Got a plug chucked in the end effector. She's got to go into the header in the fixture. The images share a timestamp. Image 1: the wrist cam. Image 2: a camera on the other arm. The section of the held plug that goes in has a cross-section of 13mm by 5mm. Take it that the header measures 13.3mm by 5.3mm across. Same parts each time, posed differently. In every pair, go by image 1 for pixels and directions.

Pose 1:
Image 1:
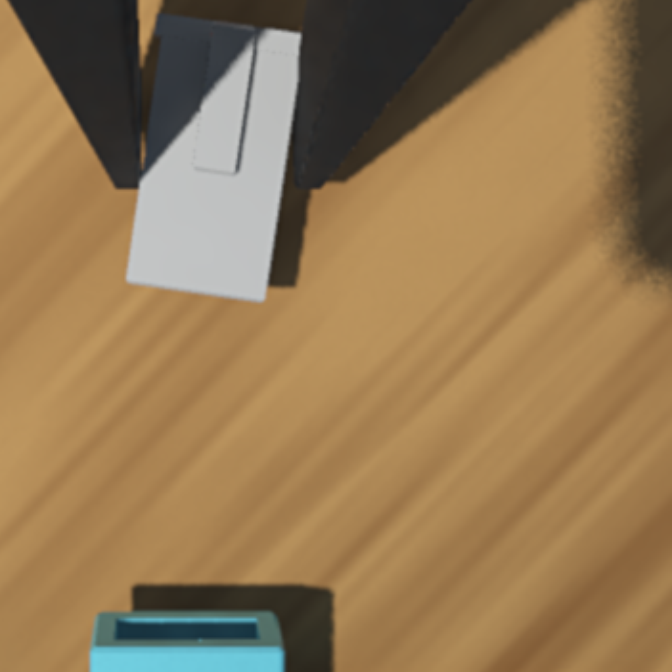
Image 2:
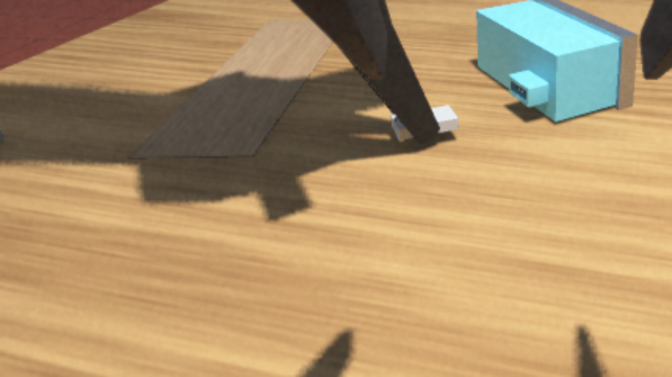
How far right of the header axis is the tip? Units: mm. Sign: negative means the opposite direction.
+1

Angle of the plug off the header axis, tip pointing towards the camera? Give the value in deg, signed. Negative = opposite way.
0

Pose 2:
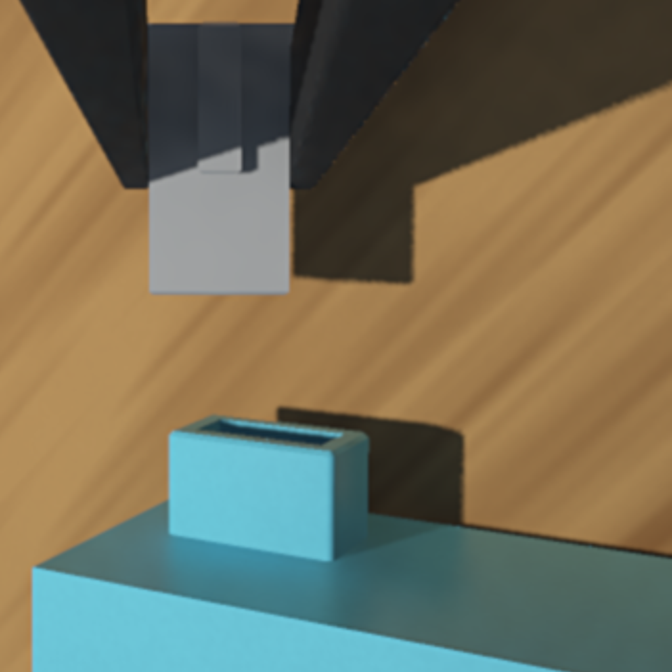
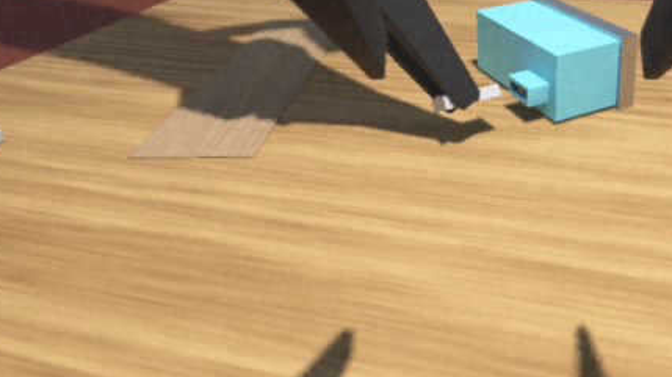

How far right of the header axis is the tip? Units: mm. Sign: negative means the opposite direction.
-5

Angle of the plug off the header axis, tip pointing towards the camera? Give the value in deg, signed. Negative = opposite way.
0

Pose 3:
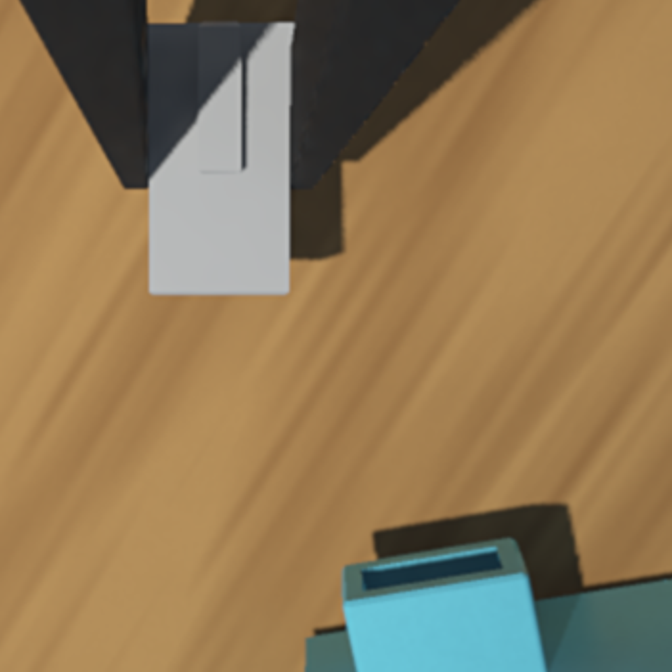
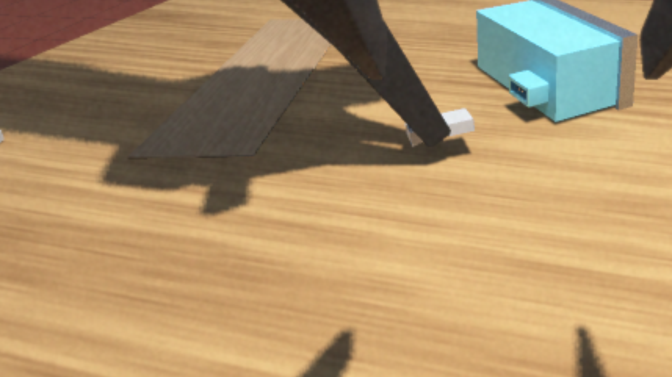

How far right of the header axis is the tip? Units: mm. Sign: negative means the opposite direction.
-14

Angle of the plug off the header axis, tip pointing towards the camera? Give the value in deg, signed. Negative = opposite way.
+4
